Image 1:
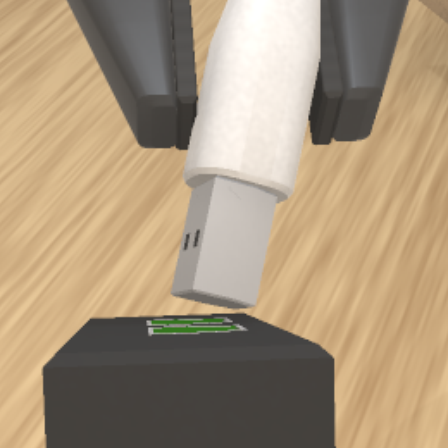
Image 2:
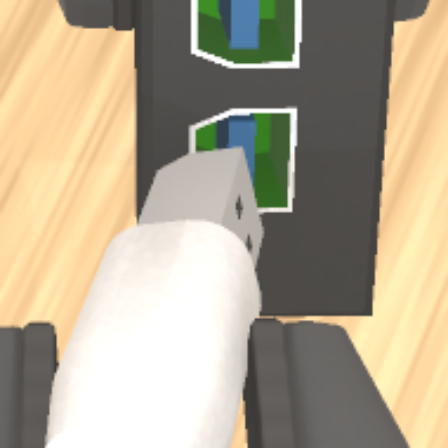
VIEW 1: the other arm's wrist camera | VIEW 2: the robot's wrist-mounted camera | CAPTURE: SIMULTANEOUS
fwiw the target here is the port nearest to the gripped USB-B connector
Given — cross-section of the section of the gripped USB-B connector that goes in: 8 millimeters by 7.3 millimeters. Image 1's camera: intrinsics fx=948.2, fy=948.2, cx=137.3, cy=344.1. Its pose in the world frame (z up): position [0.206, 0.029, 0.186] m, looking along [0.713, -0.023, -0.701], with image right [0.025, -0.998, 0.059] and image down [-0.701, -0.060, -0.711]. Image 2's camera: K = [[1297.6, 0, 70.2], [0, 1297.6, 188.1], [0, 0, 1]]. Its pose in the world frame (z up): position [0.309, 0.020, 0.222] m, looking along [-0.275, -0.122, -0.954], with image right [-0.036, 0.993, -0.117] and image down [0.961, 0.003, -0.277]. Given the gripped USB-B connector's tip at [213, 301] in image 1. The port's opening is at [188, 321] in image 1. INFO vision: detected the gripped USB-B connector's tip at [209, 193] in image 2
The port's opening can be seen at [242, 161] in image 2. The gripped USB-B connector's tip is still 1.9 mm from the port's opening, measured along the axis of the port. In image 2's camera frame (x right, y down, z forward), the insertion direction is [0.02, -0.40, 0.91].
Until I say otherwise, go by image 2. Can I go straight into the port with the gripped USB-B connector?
Not yet. Tilt the gripped USB-B connector's back end 15° right and 4° closer to the camera, pivoting on its leading end. Twist it 14° clockwise, as seen from its back end. Move the gripped USB-B connector 3 mm right and 1 mm closer to the camera. Then push it straight in.
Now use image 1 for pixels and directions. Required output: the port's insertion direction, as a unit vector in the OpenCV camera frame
[0.04, 1.00, 0.08]
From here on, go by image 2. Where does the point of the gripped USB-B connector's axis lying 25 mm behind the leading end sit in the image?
[148, 392]
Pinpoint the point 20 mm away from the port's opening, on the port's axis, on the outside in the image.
[273, 276]
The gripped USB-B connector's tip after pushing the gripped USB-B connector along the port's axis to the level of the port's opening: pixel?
[207, 183]
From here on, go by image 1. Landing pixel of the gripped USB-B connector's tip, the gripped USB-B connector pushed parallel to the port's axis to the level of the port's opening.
[213, 319]
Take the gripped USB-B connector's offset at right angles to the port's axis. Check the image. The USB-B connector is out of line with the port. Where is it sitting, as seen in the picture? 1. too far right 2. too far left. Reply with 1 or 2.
1
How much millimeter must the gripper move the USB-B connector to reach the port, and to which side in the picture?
3 mm to the left
